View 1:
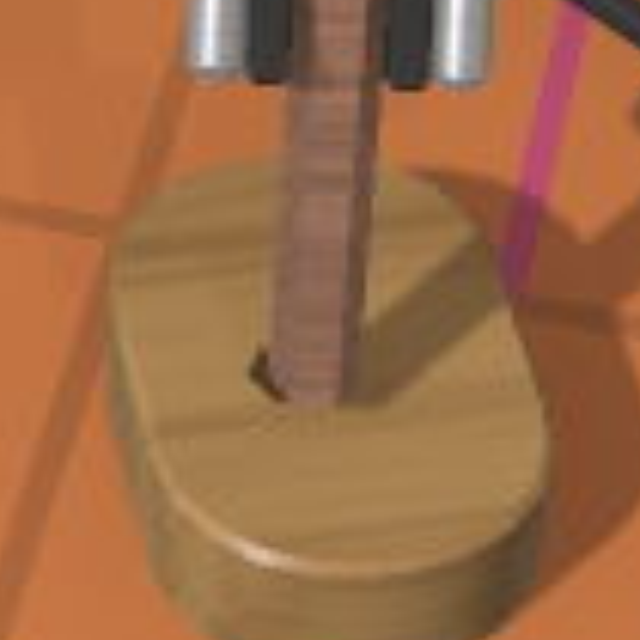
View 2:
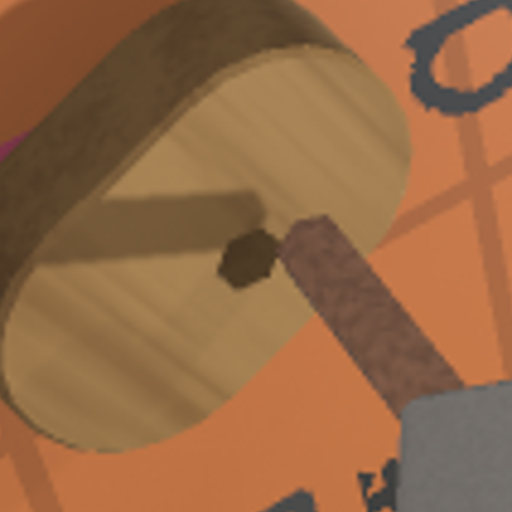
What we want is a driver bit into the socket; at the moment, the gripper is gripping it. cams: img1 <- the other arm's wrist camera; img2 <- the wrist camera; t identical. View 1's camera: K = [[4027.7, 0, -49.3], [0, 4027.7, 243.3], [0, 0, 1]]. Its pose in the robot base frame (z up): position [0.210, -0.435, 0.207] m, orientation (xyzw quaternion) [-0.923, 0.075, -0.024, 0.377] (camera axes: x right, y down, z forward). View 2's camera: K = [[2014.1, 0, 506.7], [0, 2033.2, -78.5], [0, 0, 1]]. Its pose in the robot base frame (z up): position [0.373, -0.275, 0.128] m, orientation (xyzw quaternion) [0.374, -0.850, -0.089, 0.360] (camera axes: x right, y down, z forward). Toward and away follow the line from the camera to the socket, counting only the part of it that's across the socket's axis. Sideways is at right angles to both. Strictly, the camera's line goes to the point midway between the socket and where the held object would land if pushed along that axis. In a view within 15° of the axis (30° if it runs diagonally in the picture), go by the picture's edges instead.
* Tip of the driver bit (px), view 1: (313, 382)
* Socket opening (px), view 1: (291, 370)
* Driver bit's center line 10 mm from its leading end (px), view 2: (364, 317)
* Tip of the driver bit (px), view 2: (306, 241)
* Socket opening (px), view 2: (249, 259)
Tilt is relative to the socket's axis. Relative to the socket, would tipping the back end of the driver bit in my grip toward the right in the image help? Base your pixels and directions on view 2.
Yes
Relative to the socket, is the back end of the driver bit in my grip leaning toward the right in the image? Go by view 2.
No
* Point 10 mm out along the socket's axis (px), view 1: (299, 264)
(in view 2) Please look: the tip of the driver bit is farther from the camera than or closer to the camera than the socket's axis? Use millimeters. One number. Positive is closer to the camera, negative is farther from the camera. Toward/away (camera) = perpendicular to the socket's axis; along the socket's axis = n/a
0.7
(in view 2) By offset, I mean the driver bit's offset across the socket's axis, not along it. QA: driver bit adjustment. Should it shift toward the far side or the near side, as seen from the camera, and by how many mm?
Far side, 0.7 mm
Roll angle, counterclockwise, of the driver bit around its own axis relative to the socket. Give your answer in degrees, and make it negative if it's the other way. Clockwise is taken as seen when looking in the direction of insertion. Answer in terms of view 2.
-13
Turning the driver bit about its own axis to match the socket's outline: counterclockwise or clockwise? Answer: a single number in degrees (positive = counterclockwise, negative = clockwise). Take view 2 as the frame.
13
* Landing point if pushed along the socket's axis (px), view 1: (310, 418)
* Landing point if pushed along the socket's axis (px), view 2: (285, 218)
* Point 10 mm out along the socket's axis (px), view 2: (308, 331)
